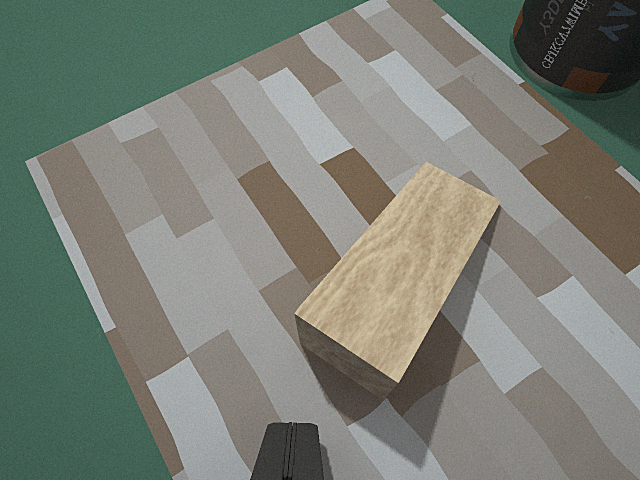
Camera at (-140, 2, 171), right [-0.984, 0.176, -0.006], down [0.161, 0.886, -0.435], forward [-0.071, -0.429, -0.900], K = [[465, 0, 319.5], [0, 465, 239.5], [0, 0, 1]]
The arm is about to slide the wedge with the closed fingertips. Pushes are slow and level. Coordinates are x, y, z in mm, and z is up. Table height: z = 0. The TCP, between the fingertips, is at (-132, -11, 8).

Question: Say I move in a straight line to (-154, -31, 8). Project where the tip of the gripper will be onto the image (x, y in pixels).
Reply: (347, 353)

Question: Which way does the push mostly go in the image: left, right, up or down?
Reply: up

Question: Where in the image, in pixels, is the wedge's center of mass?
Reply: (393, 284)

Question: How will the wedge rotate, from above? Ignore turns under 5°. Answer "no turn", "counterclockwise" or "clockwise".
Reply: no turn

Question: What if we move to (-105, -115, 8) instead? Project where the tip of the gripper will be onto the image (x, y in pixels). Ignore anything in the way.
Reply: (190, 175)
